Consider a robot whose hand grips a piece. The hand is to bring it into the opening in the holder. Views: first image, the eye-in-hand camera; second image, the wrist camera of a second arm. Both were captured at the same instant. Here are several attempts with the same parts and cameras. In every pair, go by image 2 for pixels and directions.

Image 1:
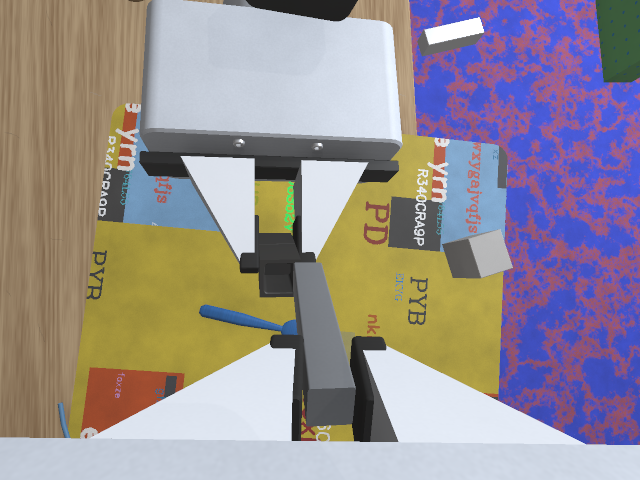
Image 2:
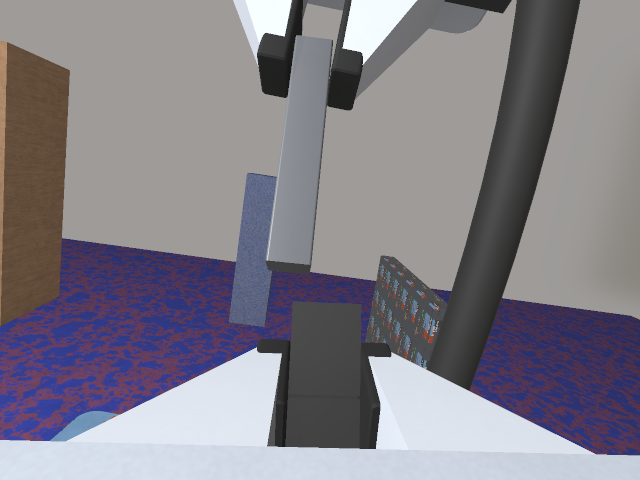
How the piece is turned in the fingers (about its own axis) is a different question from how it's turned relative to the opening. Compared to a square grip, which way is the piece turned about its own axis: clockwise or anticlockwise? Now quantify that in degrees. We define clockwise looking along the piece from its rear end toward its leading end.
clockwise, 1°

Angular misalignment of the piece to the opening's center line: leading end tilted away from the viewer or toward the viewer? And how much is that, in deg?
toward, 5°

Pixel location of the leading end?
(288, 267)

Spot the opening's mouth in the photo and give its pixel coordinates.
(325, 304)

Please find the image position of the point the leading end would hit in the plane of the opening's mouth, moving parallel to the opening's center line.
(286, 301)

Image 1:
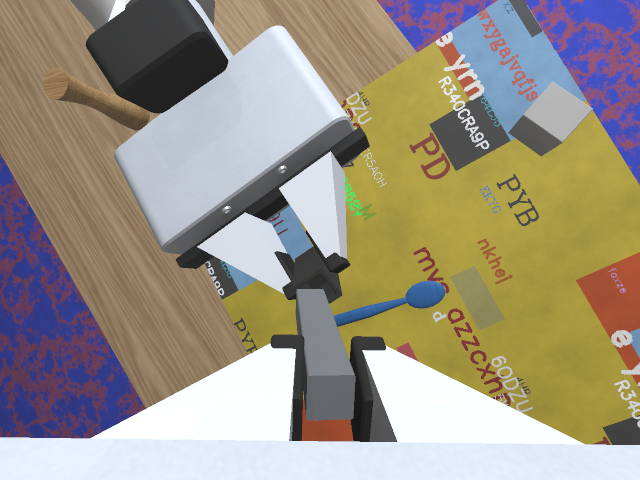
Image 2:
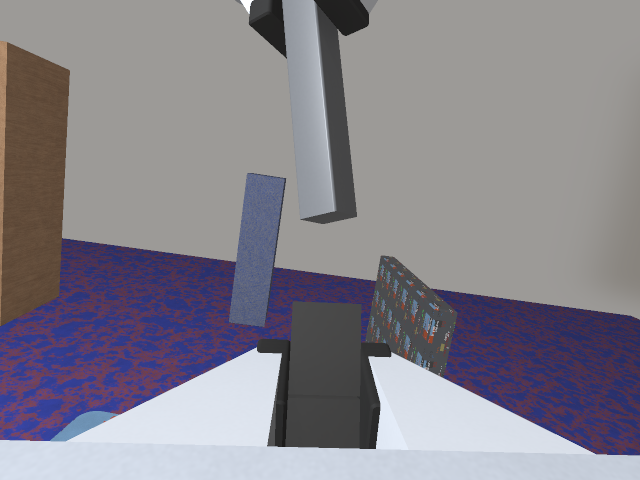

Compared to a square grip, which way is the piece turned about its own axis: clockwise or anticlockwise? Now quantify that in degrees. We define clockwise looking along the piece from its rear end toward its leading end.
0°

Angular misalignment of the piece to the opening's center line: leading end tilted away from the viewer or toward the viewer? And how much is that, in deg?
away, 4°

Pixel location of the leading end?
(329, 218)

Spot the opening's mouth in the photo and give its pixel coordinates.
(325, 304)

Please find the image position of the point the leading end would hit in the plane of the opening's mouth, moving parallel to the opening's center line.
(326, 303)

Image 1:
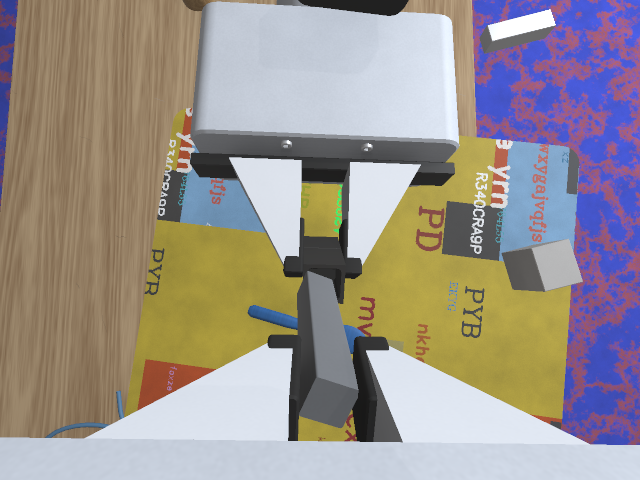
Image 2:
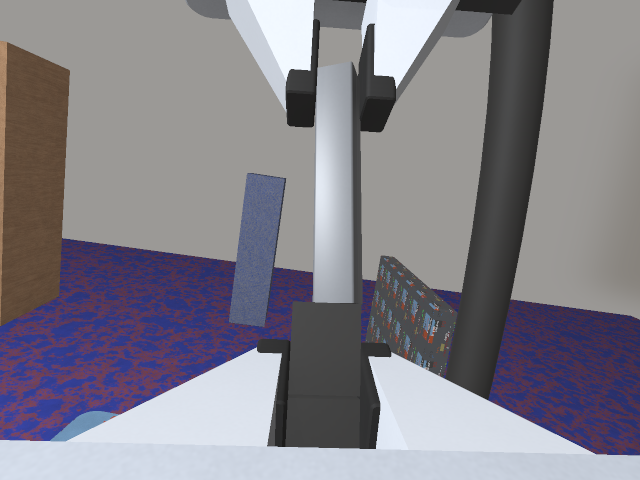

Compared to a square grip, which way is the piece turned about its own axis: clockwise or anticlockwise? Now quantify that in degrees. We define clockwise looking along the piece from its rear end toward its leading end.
clockwise, 20°

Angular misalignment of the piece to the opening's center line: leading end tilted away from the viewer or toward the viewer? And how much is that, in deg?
away, 1°

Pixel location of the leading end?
(338, 303)

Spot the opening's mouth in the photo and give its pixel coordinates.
(325, 304)

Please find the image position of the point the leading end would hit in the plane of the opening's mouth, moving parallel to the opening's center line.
(338, 305)
